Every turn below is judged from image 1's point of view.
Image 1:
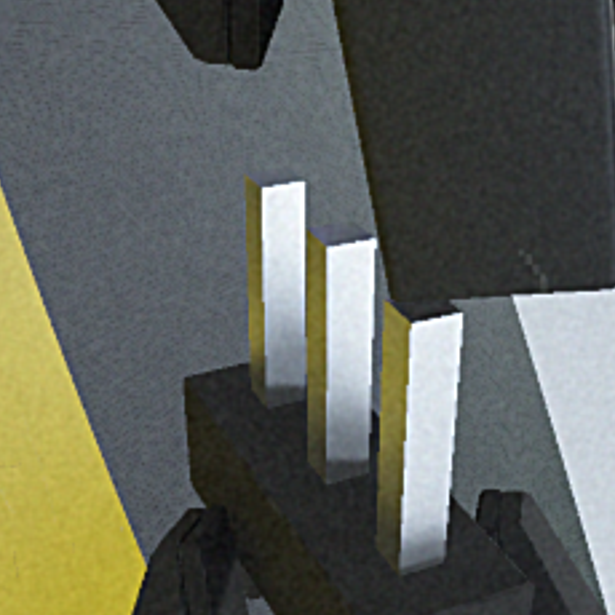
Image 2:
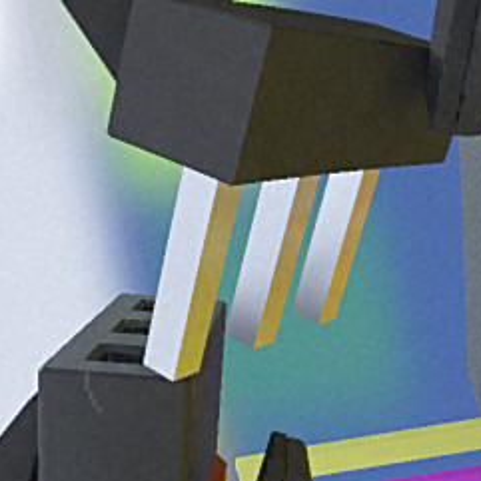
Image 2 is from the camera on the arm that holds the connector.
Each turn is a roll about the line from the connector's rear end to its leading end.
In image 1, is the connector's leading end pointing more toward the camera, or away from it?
toward

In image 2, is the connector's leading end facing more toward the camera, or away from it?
away

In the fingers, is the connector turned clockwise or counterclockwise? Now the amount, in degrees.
counterclockwise, 33 deg
